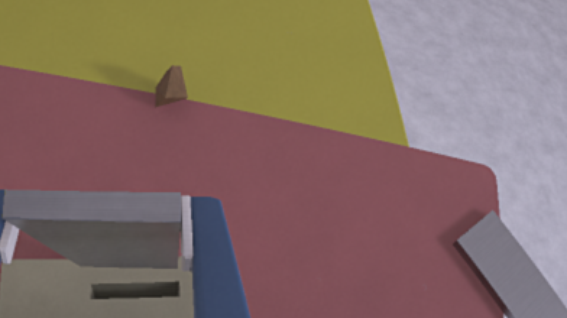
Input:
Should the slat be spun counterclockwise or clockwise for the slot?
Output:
Counterclockwise

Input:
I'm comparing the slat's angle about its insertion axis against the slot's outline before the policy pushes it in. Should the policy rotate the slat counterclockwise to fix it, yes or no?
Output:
Yes.

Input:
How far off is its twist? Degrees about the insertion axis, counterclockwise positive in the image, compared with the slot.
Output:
-4

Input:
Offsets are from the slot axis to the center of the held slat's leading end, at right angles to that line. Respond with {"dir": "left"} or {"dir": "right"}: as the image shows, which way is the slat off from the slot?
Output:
{"dir": "left"}

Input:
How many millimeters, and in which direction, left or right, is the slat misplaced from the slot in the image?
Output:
1.2 mm, left

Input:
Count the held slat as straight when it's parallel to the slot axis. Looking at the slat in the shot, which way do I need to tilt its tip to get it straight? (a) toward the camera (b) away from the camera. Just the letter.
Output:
a

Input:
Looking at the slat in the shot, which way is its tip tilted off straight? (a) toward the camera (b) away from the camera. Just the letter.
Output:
b

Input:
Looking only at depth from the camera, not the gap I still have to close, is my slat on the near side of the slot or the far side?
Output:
It's on the far side.

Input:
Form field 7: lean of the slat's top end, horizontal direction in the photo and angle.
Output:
Left, 4°

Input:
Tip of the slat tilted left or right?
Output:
Right
